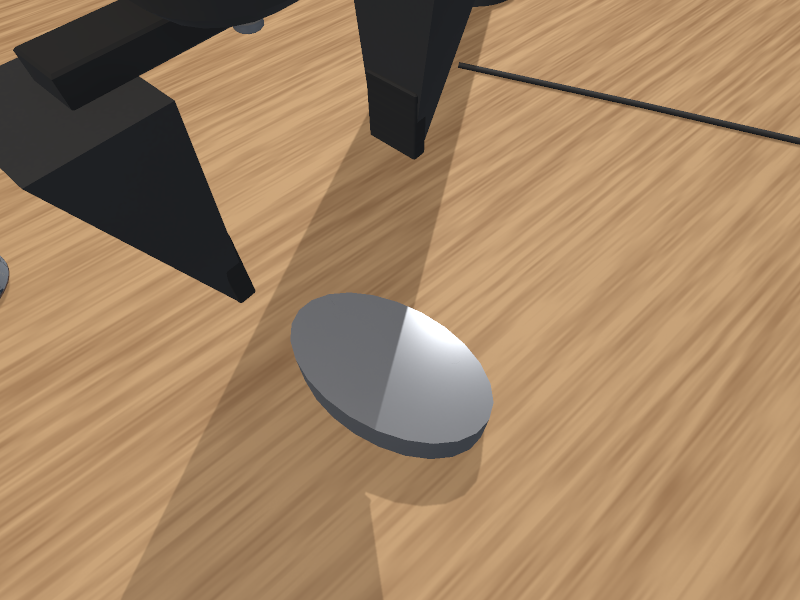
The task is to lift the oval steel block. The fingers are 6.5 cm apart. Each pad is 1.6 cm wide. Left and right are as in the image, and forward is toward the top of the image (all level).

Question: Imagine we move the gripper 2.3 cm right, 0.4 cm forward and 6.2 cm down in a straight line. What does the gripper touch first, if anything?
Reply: Nothing
